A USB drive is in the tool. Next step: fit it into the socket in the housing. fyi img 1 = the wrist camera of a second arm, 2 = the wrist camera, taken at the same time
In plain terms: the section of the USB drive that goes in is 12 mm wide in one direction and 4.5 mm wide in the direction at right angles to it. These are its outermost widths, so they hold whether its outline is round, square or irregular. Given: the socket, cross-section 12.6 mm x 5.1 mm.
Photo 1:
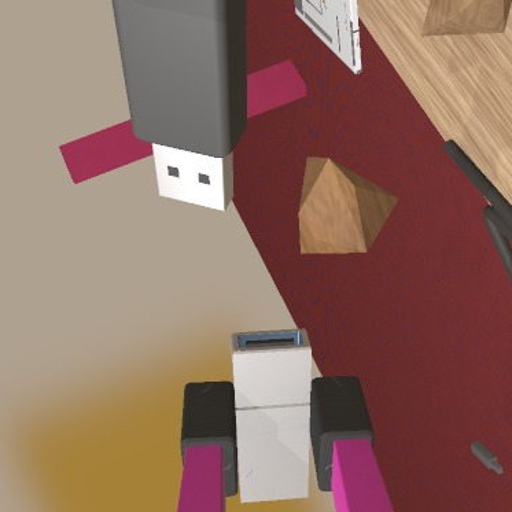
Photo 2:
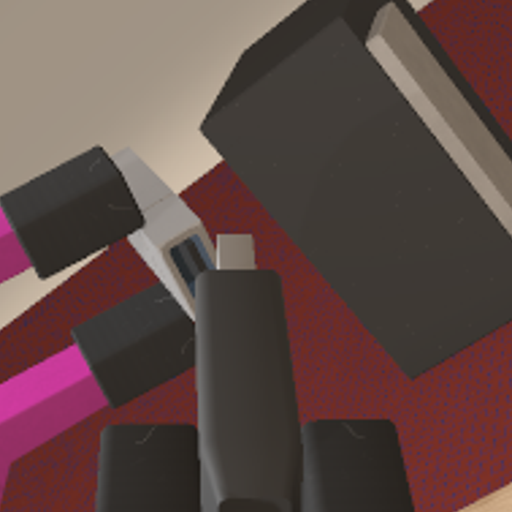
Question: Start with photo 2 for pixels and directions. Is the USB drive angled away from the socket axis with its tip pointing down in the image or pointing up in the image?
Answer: Up

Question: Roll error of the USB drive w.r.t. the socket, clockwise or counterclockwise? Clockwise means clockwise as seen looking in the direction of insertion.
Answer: Clockwise

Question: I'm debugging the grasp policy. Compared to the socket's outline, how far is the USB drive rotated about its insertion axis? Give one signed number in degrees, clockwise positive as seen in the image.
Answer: 24°

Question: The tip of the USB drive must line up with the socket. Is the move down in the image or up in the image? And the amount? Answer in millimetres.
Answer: Down, 11.3 mm

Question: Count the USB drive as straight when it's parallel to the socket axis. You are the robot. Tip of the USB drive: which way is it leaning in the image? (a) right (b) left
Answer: a

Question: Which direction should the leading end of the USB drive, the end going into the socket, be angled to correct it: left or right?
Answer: left
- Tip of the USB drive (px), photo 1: [196, 196]
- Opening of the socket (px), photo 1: [270, 339]
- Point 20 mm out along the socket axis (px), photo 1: [268, 242]
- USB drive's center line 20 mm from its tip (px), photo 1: [186, 82]
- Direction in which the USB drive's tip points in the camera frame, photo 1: [-0.03, 0.57, 0.82]
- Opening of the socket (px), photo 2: [200, 275]
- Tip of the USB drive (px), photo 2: [234, 276]
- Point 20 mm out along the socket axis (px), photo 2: [245, 327]
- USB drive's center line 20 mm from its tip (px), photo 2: [240, 363]
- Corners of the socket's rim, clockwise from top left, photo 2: [167, 250], [197, 232], [232, 300], [203, 317]
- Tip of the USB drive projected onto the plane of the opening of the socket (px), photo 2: [168, 205]
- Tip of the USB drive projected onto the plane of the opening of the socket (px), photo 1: [208, 342]

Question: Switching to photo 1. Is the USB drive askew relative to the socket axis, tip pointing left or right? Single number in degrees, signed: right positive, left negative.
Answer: -1
